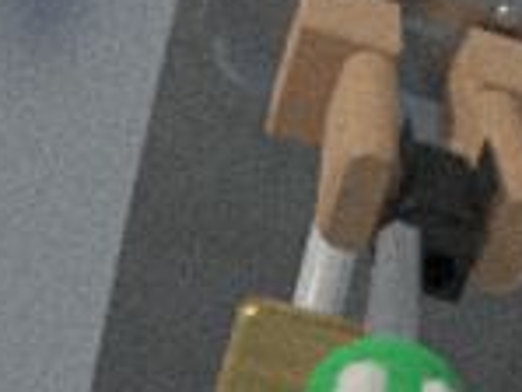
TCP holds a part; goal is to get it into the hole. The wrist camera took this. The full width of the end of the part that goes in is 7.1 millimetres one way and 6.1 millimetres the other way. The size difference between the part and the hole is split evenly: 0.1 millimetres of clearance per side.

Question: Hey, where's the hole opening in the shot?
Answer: [436, 270]
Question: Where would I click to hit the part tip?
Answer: [399, 240]
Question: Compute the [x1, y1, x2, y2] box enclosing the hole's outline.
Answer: [414, 251, 457, 290]
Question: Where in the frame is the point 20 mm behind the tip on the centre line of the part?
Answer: [393, 305]
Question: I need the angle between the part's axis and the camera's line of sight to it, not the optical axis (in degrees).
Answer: 27
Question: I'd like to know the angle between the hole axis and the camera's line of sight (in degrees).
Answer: 28
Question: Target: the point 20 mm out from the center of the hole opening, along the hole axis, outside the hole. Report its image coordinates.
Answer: [443, 336]
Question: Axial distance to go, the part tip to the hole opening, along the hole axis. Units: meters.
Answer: 0.0005 m
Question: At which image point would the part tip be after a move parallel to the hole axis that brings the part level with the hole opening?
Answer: [399, 239]
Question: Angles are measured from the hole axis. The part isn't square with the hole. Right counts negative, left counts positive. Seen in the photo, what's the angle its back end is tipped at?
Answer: 3°
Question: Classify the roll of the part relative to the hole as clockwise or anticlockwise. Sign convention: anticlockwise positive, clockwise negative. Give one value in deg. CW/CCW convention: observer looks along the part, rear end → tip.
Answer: -6
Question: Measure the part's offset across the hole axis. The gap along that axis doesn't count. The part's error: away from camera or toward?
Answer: Toward the camera.
